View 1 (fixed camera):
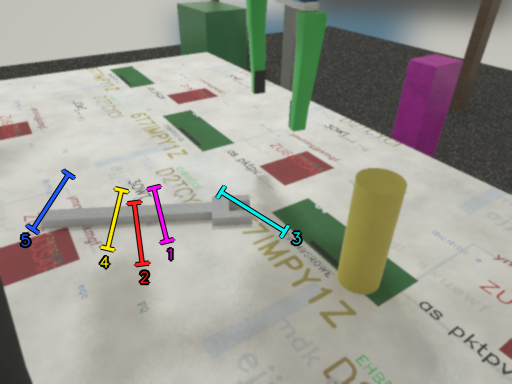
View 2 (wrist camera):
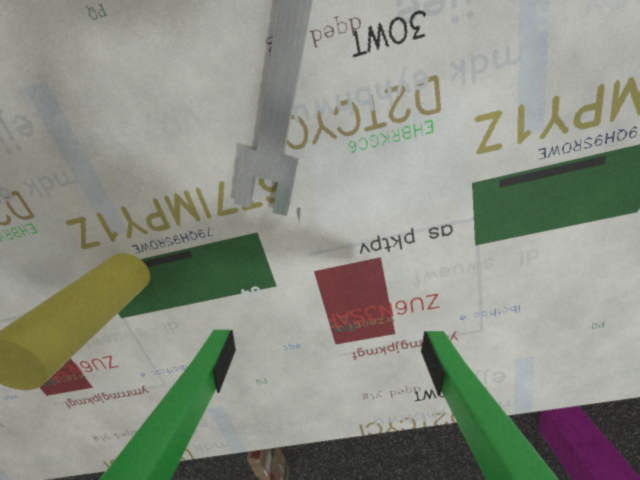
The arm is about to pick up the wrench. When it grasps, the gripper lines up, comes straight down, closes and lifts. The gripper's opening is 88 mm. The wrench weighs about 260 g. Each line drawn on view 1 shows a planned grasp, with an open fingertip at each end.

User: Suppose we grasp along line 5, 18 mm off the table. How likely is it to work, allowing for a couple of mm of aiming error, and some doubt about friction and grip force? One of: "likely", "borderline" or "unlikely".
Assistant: unlikely

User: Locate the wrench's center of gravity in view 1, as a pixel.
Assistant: [158, 213]
